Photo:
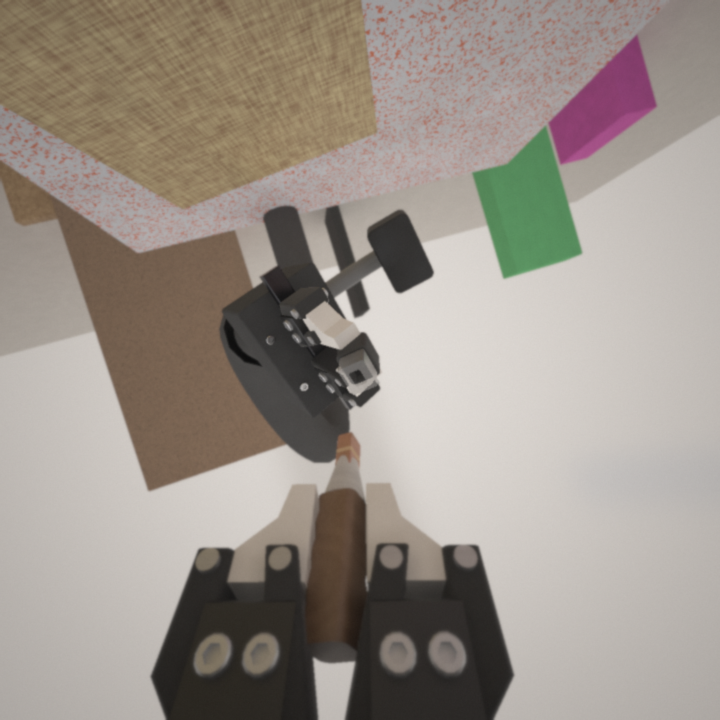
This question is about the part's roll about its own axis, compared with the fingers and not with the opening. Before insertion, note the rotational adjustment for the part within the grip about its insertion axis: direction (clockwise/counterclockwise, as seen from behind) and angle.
Clockwise, 21.6°
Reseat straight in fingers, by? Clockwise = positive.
+21.6°
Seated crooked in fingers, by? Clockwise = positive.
-21.6°
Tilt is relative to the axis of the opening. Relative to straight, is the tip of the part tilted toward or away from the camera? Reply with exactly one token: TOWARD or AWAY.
TOWARD
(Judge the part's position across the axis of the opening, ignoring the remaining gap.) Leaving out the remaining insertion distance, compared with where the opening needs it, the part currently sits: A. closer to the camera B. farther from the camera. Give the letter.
A
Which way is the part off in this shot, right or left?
It's off to the left.
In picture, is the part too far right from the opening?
No
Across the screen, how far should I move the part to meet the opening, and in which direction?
1.8 mm to the right
